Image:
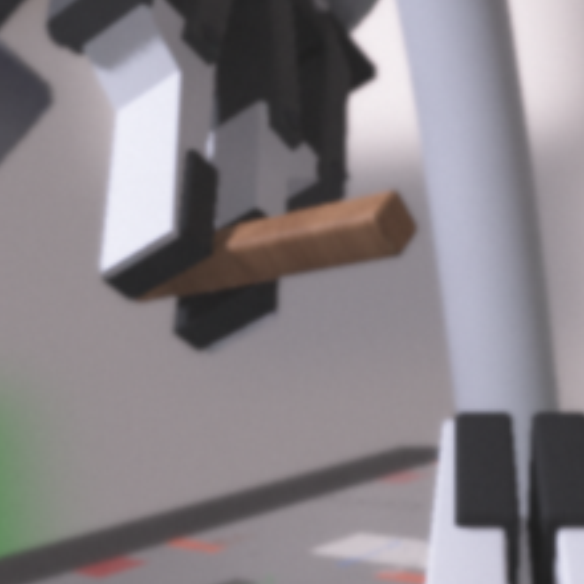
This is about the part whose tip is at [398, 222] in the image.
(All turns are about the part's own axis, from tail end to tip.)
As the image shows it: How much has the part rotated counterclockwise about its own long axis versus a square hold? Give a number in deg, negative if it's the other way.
-18
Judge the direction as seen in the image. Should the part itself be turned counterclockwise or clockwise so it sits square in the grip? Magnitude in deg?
counterclockwise, 18°
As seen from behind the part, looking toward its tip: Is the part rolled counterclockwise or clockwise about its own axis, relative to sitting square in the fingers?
counterclockwise
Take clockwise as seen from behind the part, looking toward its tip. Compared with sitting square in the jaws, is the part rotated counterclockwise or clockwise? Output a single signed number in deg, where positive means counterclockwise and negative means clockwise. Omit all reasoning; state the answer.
18
